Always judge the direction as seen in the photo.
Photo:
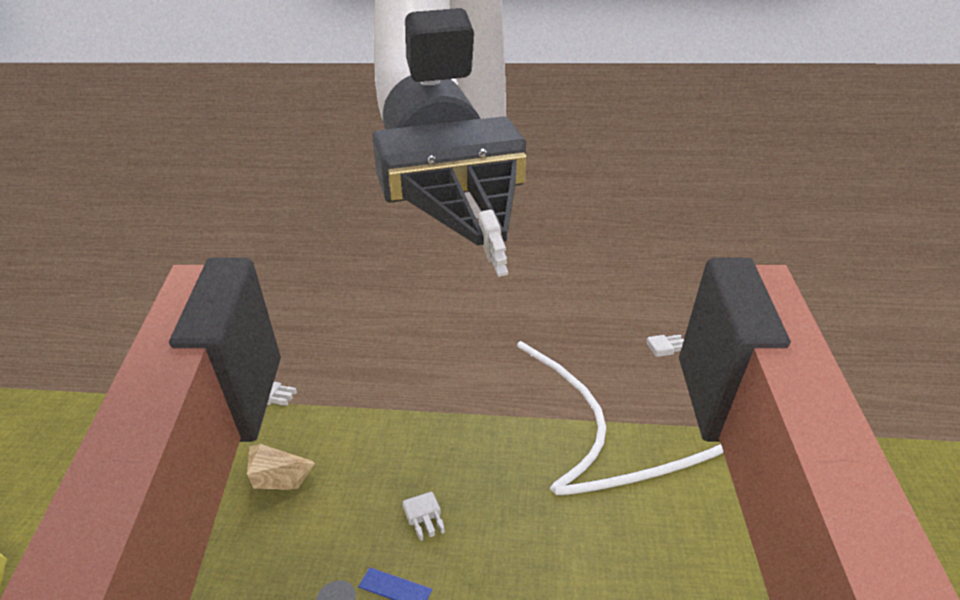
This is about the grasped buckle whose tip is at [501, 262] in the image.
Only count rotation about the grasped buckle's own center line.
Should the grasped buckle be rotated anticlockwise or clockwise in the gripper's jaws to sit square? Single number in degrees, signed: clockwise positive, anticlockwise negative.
6
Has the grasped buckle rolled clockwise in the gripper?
No
